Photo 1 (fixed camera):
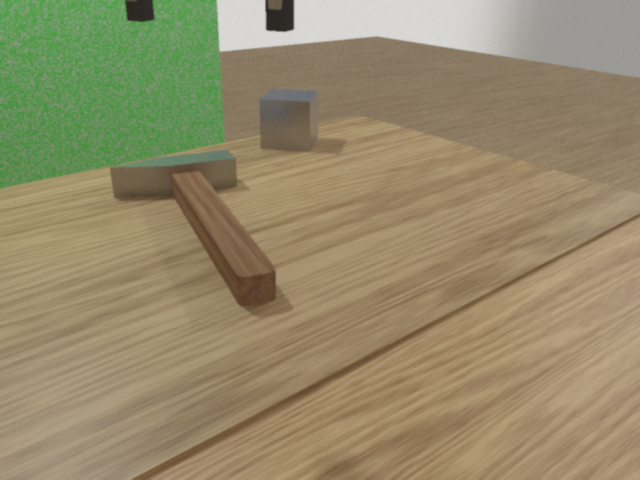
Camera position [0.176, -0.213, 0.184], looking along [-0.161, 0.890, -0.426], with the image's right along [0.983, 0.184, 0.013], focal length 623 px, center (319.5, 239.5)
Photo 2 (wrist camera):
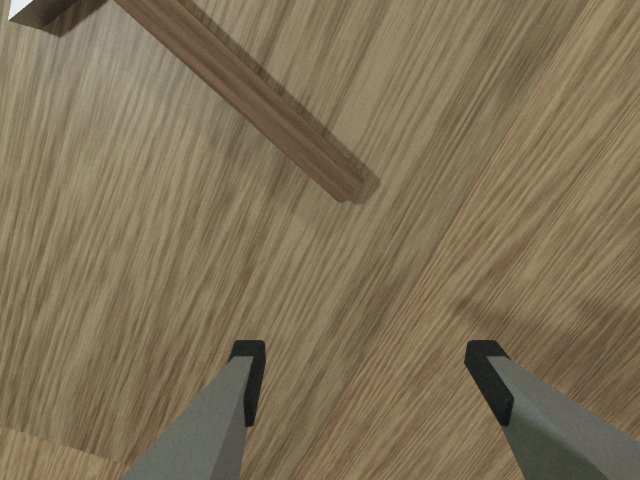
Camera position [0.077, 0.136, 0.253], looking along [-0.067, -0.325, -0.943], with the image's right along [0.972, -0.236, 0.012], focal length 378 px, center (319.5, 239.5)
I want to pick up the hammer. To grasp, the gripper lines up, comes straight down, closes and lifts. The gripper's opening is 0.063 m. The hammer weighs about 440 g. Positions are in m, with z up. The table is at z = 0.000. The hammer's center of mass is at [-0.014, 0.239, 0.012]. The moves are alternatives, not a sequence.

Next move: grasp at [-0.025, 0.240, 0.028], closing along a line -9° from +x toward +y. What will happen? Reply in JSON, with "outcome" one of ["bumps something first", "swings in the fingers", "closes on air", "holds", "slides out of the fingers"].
{"outcome": "closes on air"}

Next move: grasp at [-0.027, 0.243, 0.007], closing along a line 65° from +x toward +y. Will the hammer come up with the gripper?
No

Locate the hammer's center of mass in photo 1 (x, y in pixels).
[188, 178]
